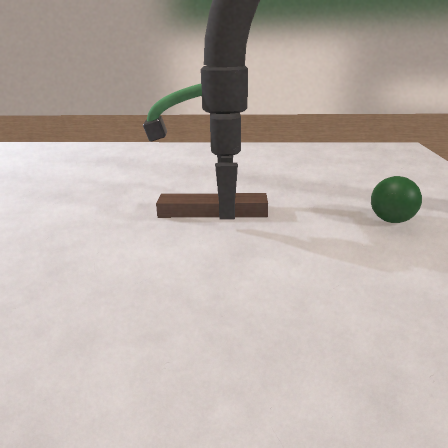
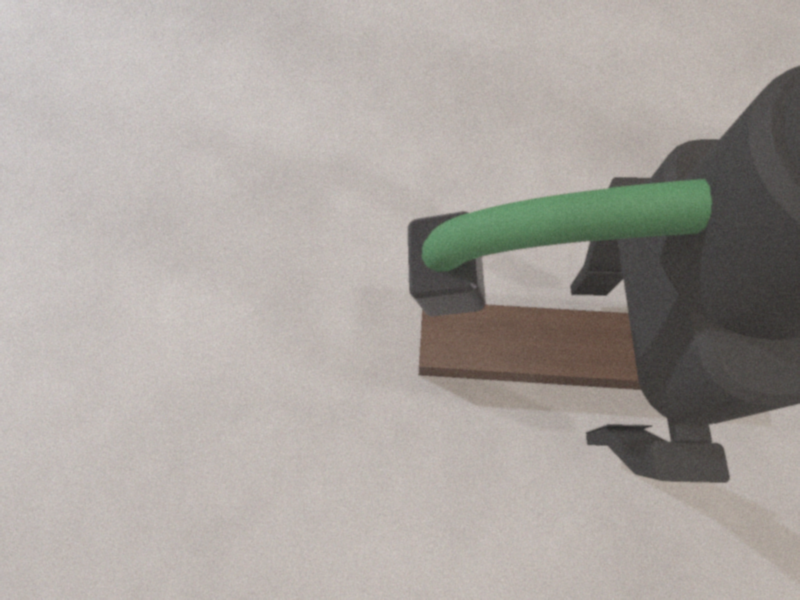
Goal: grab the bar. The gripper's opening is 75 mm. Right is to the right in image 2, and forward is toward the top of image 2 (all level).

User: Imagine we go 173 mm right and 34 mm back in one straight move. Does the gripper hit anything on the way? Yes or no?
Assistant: No
